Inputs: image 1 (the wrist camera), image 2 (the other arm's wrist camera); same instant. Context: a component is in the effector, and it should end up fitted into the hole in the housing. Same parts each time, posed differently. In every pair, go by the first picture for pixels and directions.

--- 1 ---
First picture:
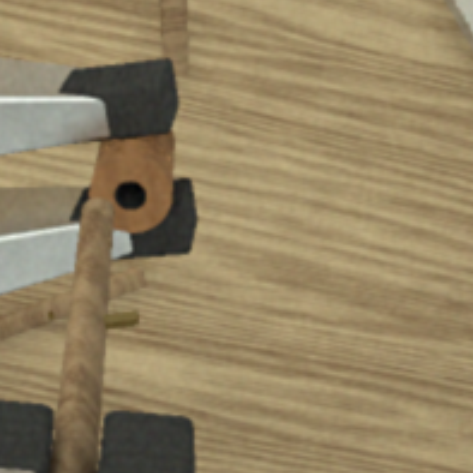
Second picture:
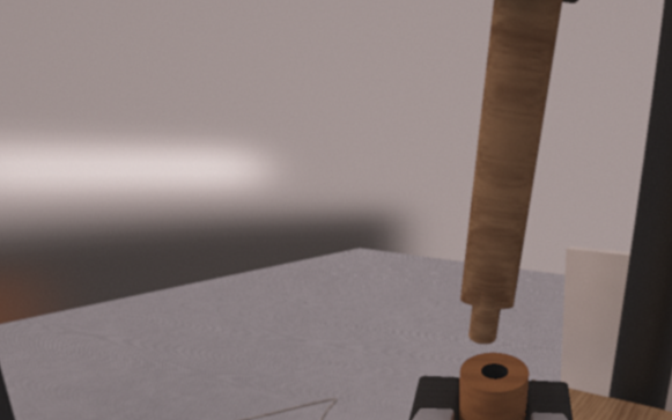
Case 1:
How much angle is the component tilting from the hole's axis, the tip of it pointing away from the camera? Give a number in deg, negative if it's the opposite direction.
-4
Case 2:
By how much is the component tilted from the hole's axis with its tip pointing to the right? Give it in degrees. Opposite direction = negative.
-3
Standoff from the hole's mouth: 9.9 mm

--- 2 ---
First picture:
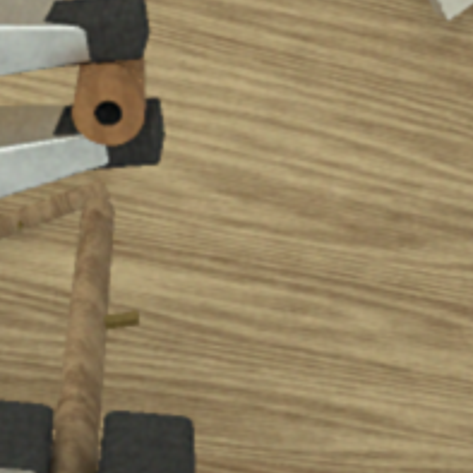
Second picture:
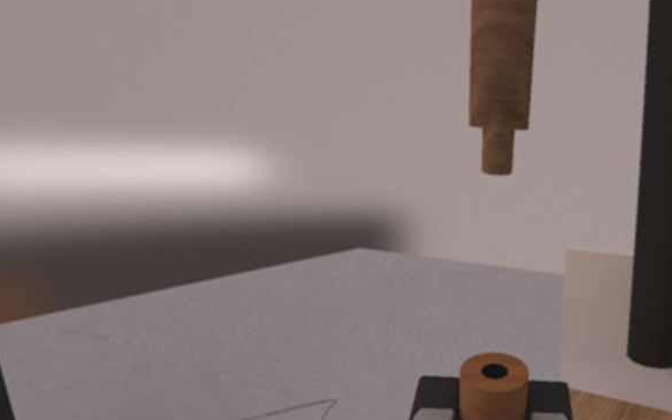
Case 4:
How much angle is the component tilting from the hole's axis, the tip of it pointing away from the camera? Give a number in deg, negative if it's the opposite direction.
0
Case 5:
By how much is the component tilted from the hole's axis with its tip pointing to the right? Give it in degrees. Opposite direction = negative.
0
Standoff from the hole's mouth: 38.7 mm

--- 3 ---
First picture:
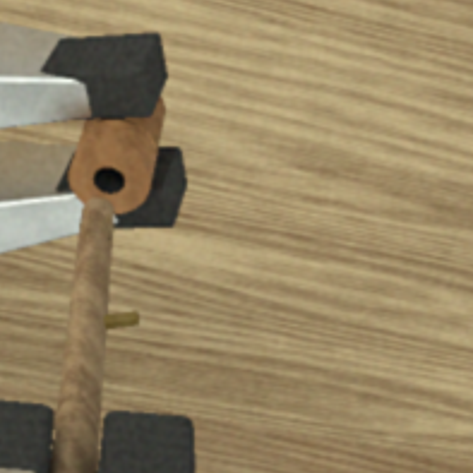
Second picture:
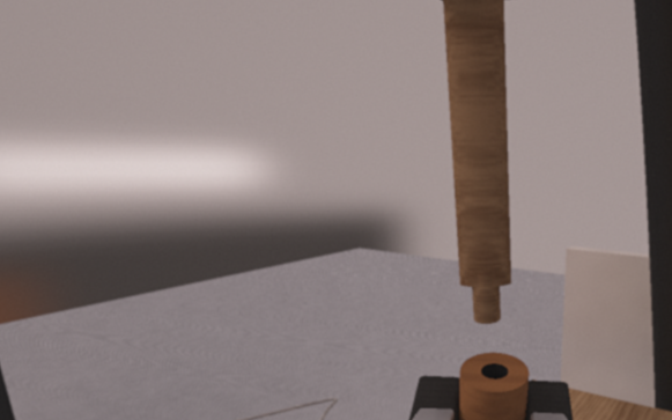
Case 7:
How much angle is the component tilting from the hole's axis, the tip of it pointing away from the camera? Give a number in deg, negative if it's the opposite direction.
7
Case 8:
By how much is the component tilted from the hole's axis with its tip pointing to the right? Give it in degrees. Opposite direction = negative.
-5
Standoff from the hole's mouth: 11.2 mm

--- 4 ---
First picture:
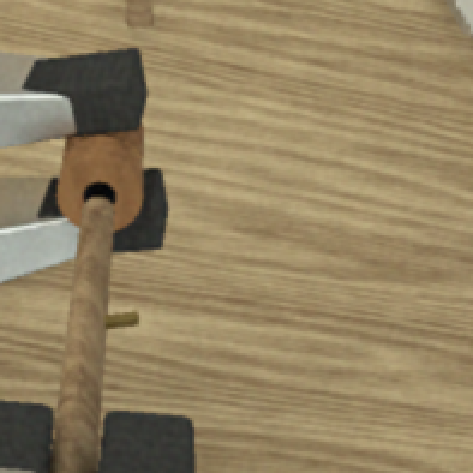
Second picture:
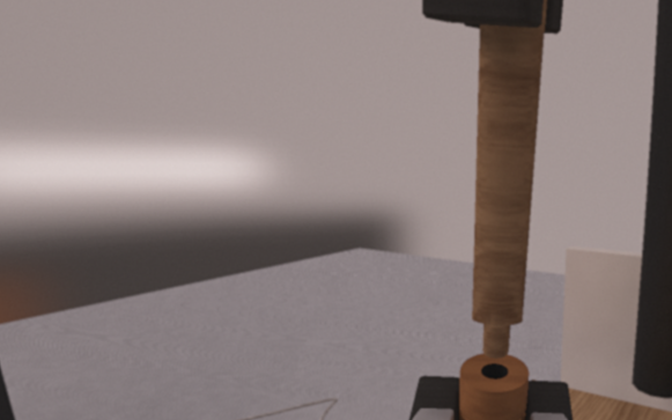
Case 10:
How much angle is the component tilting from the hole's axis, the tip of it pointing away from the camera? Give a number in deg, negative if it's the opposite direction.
0
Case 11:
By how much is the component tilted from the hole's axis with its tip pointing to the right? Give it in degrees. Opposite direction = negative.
0
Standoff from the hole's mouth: 4.5 mm

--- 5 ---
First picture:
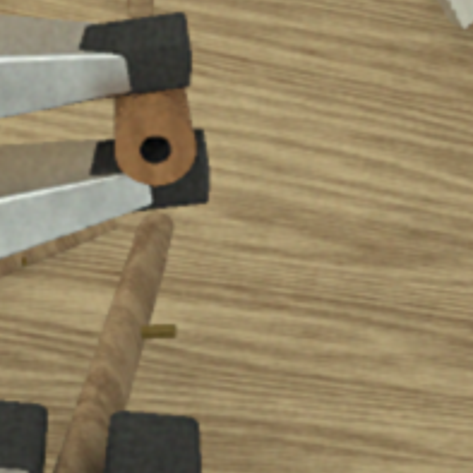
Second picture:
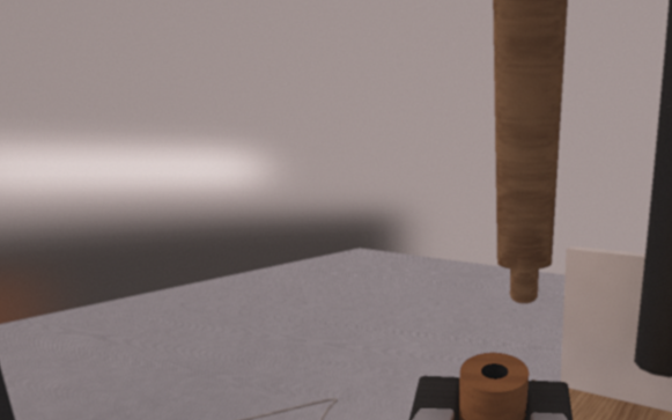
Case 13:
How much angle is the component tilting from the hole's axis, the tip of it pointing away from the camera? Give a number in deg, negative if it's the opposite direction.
2
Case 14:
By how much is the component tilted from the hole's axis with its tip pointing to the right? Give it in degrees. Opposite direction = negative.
11
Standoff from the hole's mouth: 17.2 mm
